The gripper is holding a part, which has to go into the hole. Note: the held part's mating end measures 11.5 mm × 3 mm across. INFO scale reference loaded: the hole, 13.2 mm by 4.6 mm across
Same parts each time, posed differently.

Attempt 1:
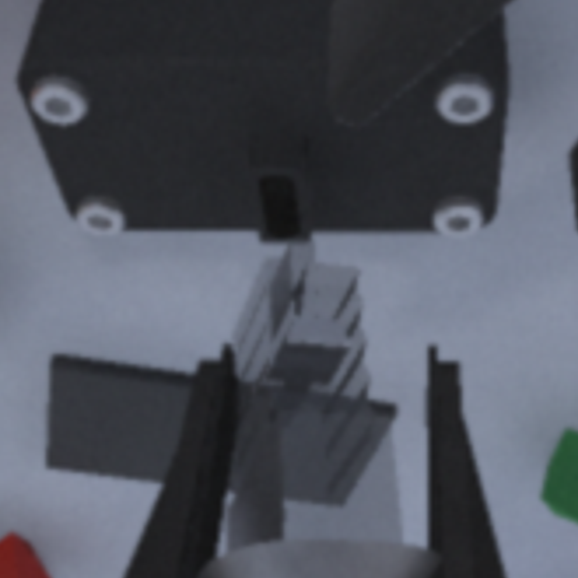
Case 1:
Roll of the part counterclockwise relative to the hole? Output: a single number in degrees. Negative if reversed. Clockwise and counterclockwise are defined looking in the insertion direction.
-20
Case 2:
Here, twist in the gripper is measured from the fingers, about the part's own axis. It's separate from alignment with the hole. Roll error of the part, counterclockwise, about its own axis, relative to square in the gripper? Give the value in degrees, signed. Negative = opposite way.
-20
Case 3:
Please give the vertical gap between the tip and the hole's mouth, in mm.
9.8 mm

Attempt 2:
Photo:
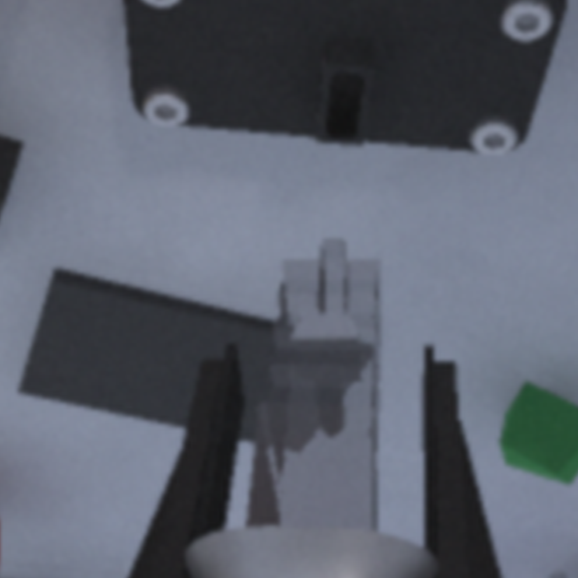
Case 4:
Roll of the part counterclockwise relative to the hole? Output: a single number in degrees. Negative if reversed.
7
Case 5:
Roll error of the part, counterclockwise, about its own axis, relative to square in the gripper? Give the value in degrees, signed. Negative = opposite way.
0
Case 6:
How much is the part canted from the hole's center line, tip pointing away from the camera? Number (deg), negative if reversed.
0
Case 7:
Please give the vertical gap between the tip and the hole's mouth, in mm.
29.7 mm

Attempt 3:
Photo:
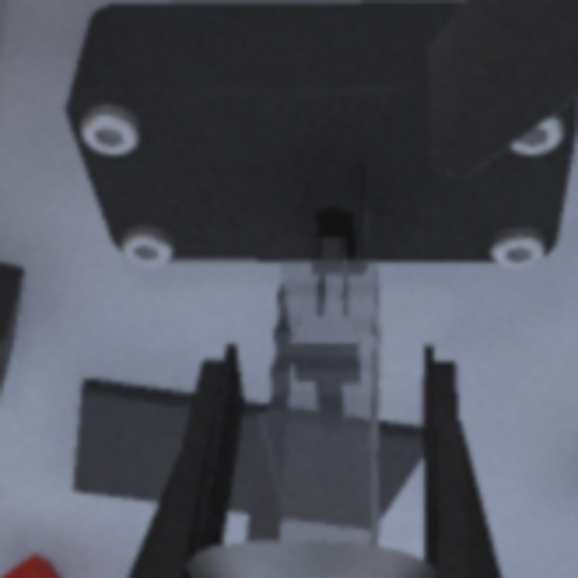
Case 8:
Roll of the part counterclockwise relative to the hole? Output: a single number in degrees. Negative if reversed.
0
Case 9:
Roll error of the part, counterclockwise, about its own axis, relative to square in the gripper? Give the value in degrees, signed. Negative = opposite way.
0
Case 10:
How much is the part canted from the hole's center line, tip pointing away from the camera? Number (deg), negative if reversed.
0
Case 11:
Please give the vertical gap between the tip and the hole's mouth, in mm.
3.7 mm

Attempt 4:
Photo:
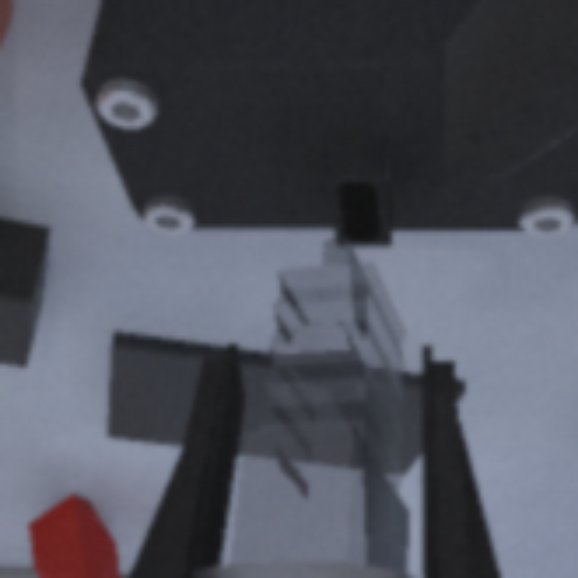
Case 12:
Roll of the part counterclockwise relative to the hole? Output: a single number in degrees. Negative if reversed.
11
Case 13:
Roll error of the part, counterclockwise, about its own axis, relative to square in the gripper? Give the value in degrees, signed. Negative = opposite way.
12
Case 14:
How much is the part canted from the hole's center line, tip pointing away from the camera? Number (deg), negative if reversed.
0
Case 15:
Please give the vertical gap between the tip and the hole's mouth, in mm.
5.1 mm

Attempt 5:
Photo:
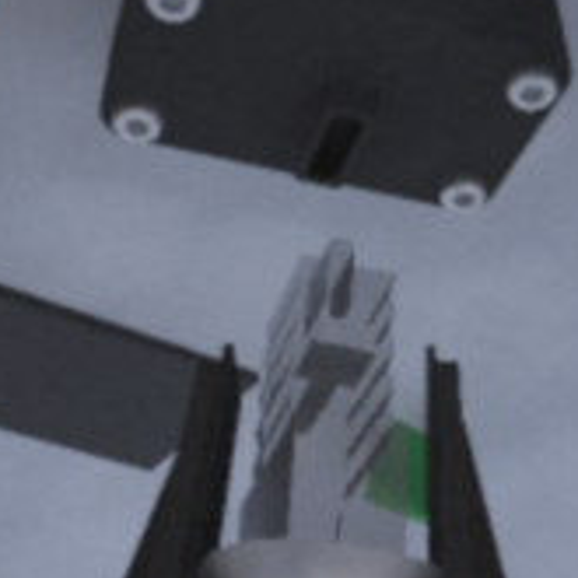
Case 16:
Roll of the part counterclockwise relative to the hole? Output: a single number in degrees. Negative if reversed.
2
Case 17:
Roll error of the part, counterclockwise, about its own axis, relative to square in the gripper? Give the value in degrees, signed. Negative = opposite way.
-20
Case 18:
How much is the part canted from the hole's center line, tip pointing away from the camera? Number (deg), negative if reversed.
-2
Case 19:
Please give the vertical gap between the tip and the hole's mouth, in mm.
21.8 mm

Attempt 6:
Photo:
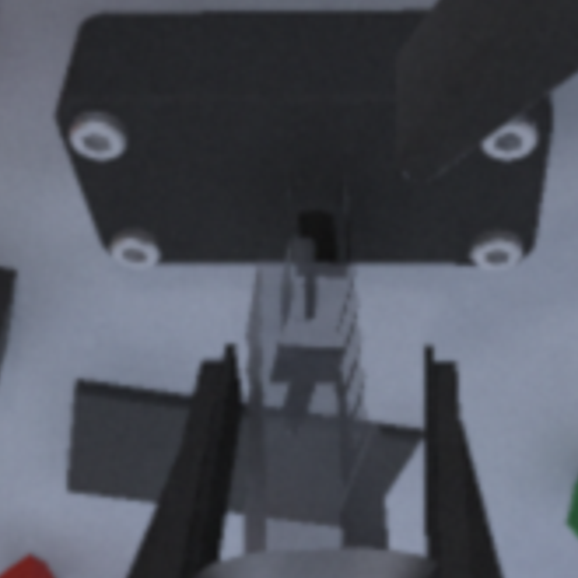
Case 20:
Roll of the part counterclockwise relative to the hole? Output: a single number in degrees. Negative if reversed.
-12
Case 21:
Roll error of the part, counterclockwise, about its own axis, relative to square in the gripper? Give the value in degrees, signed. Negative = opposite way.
-12
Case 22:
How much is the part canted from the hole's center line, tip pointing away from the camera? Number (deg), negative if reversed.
-1
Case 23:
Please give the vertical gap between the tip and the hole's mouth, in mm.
5.7 mm
